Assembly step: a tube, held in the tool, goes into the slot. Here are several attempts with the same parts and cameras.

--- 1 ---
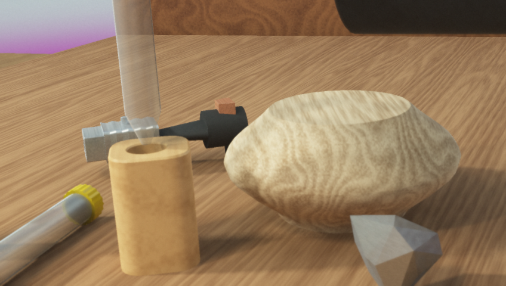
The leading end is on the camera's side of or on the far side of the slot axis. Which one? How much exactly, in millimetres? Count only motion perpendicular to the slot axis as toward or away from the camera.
0 mm
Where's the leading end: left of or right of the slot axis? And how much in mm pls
0 mm
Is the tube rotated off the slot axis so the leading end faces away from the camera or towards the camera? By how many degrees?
0.0 degrees
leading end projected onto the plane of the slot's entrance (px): (146, 147)
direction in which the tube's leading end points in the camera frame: [0.06, 0.96, 0.28]

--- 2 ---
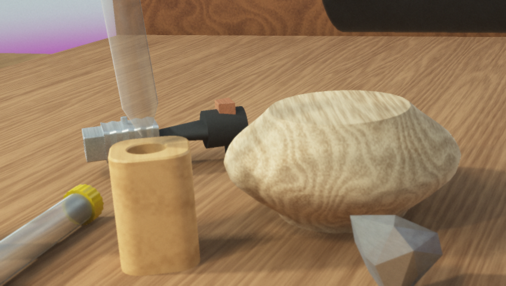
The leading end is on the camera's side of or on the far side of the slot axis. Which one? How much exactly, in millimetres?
far side, 2 mm
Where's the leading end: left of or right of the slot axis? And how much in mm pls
0 mm
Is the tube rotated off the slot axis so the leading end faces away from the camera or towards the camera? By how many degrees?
away, 5.8 degrees
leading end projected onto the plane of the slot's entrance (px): (146, 146)
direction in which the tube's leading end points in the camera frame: [0.12, 0.91, 0.39]

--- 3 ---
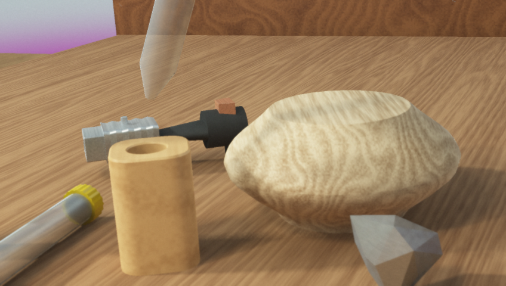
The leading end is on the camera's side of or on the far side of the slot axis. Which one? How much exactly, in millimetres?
camera's side, 2 mm
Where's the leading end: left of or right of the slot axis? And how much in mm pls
right, 3 mm
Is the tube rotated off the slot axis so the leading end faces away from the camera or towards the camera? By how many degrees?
away, 8.0 degrees
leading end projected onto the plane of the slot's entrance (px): (155, 148)
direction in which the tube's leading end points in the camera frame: [-0.28, 0.89, 0.35]

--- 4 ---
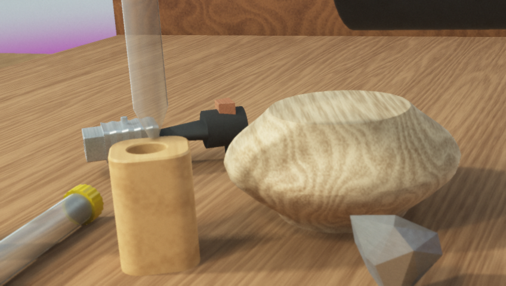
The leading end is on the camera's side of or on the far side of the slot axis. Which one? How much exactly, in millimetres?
far side, 11 mm
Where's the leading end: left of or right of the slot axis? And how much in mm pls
right, 3 mm
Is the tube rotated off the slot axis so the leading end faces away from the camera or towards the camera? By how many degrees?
0.0 degrees
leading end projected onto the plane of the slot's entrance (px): (153, 138)
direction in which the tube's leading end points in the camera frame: [0.06, 0.96, 0.28]

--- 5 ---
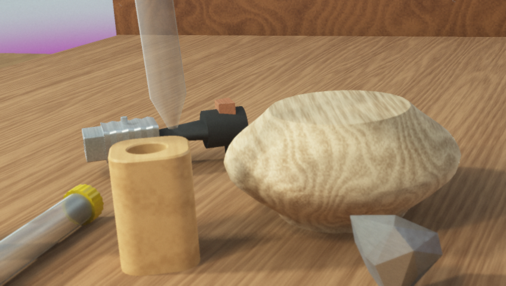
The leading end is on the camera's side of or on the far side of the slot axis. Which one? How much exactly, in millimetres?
camera's side, 4 mm
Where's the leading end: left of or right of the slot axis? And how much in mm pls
right, 10 mm
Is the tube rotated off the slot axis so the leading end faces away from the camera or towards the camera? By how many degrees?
towards, 4.0 degrees
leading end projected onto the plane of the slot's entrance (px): (174, 148)
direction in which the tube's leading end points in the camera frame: [0.12, 0.97, 0.22]

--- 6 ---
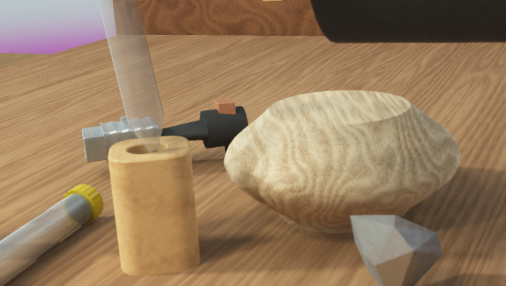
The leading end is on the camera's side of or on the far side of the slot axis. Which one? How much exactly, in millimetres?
camera's side, 7 mm
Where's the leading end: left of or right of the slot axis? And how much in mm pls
right, 2 mm
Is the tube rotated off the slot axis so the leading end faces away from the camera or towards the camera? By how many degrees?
towards, 5.1 degrees
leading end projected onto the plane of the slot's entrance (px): (153, 152)
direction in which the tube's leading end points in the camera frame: [0.20, 0.96, 0.21]

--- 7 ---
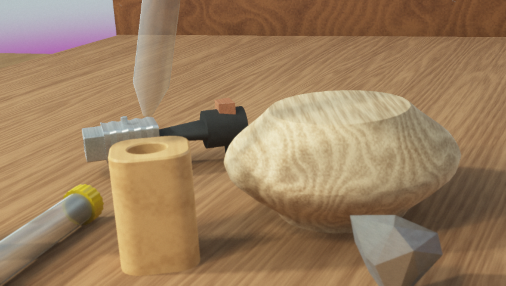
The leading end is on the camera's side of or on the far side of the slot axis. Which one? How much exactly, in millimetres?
far side, 2 mm
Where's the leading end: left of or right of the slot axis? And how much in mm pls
right, 1 mm
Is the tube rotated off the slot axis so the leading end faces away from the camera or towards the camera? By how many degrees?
away, 3.0 degrees
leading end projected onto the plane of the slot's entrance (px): (150, 145)
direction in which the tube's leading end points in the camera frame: [-0.15, 0.94, 0.30]

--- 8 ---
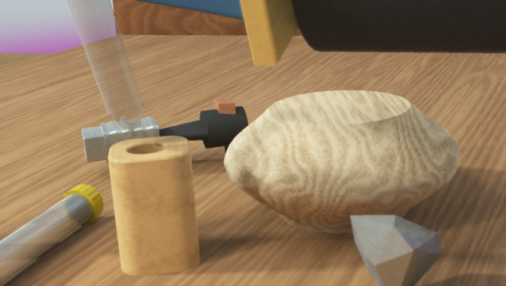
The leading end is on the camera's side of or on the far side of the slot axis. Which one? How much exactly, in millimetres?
far side, 2 mm
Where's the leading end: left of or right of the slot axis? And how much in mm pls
left, 4 mm
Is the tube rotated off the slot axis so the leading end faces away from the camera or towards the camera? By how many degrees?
away, 18.0 degrees
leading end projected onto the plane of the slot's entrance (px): (136, 147)
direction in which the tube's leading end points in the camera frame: [0.19, 0.79, 0.58]
